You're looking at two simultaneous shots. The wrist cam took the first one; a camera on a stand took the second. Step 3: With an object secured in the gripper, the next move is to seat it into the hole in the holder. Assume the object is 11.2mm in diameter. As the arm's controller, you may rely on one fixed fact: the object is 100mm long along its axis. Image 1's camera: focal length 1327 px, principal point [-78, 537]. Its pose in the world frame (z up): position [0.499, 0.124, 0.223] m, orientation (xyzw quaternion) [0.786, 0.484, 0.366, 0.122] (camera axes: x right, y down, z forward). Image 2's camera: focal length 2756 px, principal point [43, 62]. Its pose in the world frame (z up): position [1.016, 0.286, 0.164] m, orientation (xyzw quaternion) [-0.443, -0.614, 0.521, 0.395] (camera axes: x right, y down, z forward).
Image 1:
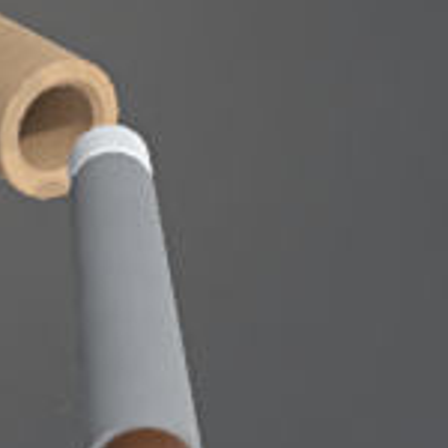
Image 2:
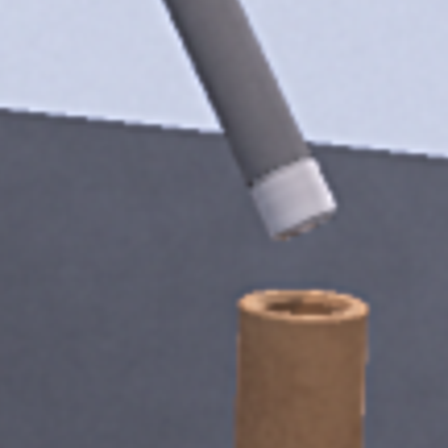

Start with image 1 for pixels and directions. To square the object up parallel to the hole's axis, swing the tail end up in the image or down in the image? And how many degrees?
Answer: Up, 17°
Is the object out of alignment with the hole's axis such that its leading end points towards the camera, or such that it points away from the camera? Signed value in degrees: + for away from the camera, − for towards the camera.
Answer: 26
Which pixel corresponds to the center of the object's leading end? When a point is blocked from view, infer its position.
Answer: [107, 161]
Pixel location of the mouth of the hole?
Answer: [60, 131]
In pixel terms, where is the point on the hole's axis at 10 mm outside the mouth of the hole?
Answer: [98, 155]
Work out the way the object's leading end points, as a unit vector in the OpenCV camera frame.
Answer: [0.06, -0.62, 0.78]
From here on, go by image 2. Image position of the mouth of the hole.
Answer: [303, 303]
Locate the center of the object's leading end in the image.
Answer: [306, 228]
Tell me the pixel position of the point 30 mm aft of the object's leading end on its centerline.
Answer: [226, 56]
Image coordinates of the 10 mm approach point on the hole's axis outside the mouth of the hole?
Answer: [305, 241]
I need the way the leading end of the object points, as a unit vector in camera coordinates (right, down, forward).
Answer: [0.41, 0.90, -0.16]
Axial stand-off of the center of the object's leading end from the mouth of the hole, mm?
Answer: 12.1 mm
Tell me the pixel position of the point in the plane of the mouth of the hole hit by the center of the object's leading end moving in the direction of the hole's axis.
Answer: [303, 304]
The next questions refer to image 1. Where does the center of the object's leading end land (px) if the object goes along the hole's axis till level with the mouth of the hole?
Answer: [61, 132]
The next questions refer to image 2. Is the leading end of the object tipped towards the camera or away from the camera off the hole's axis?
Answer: Towards
